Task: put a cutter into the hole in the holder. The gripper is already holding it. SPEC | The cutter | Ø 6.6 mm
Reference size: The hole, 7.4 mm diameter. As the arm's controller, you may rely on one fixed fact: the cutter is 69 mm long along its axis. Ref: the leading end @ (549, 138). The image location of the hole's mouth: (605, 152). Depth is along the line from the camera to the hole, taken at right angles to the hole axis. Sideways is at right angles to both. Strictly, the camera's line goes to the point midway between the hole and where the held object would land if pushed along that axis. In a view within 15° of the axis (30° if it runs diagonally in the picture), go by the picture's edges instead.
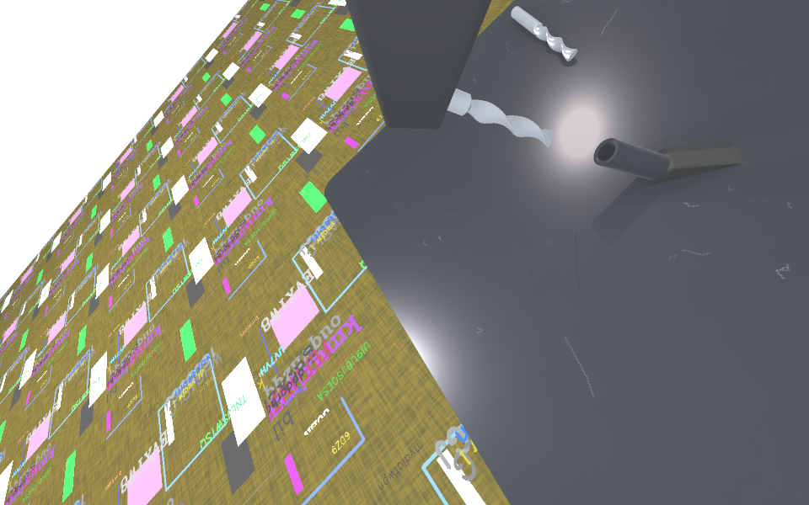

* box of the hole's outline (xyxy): [597, 142, 614, 161]
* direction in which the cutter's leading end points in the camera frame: [0.91, 0.12, 0.40]
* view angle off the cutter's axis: 48 degrees
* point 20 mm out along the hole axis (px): (565, 139)
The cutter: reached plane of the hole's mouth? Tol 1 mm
no
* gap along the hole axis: 26.3 mm
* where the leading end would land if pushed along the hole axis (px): (602, 154)
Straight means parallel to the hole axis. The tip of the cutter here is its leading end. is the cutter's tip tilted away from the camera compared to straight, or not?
yes
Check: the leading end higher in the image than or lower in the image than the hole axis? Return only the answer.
lower
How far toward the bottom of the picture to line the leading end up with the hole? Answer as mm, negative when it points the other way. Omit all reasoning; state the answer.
-1.1
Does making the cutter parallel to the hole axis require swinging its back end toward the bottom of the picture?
yes
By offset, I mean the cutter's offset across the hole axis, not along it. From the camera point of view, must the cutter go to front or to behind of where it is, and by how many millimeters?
To front, 0.8 mm
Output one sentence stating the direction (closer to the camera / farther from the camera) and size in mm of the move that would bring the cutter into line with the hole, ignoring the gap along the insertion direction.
Move it 0.8 mm closer to the camera.
